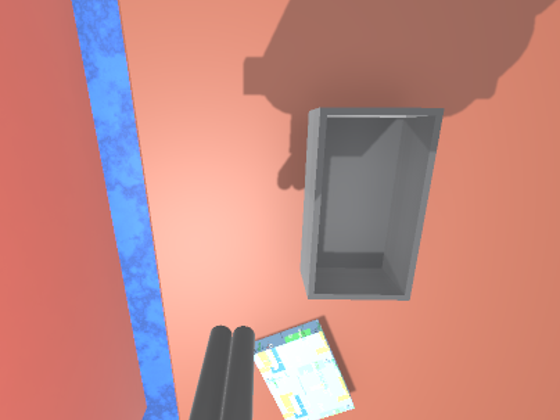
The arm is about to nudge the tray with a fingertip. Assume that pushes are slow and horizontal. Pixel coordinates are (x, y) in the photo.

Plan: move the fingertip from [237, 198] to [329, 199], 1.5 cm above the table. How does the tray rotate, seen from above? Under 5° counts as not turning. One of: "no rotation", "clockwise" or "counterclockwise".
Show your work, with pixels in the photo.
In the photo, it goes mostly right.
The center of mass is at [356, 202].
The push's line passes through the center of mass.
Pushing right, through the center of mass, slides it with almost no turn.
Answer: no rotation
